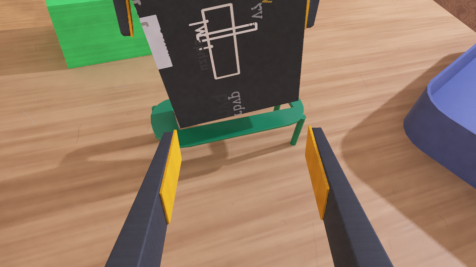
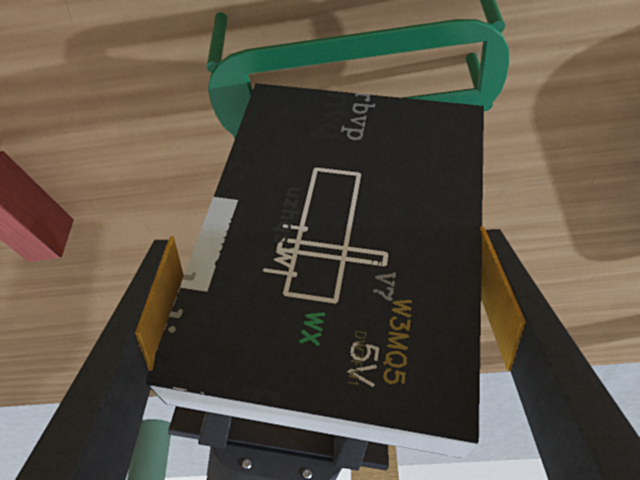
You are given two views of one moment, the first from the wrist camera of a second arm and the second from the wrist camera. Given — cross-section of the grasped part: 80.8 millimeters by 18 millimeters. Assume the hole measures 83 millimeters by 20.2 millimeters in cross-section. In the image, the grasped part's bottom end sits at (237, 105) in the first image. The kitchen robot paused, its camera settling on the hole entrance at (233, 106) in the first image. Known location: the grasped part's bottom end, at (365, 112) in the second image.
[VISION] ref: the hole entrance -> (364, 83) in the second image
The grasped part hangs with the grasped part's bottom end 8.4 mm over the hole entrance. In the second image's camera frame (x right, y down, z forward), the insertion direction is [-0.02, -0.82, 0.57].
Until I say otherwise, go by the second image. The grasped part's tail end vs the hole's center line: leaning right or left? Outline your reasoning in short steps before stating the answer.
Leading end at (365, 112)
50 mm back along its center line: (344, 222)
If it were straight, that would be at (376, 221)
The difference has a component of 32.2 px left
At about 3.2 px/mm, that's 32.2 / 3.2 = 10.1 mm
Its tail end leans asin(10.1 / 50) = 12° that way, so its leading end points right
So: left
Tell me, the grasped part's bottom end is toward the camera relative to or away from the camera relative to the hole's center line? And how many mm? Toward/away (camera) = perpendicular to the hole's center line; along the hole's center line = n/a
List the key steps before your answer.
The second image: leading end at (365, 112), hole at (364, 83)
The first image: leading end at (237, 105), hole at (233, 106)
Let g be the gap along the axis, d the offset away from the second image's camera, and s the offset to the right in the second image
s ≈ -0.8 mm
In the second image it looks 10.2 mm out along the axis: 0.62 g + 0.78 d = 10.2
In the first image it looks 1.6 mm out along the axis: 0.71 g - 0.64 d + 0.3 s = 1.6
Solving: g = 8.4 mm, d = 6.4 mm
So: away, 6.4 mm
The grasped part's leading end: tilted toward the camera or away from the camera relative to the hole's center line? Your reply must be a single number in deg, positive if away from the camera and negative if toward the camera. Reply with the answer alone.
0
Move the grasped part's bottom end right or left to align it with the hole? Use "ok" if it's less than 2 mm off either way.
ok
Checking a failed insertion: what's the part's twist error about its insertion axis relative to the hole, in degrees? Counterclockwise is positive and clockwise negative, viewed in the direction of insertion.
-7°
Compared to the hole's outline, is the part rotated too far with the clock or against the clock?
with
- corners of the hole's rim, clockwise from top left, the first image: (172, 107), (280, 88), (291, 106), (179, 128)
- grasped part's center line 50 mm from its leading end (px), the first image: (229, 47)
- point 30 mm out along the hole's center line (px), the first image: (238, 74)
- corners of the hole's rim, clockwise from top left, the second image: (247, 76), (484, 43), (478, 90), (260, 118)
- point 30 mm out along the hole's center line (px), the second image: (371, 141)
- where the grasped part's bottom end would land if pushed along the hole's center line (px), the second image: (364, 97)
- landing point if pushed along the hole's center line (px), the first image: (235, 113)
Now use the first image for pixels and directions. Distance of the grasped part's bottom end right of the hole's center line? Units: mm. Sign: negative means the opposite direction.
2.0
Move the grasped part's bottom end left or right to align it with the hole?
left
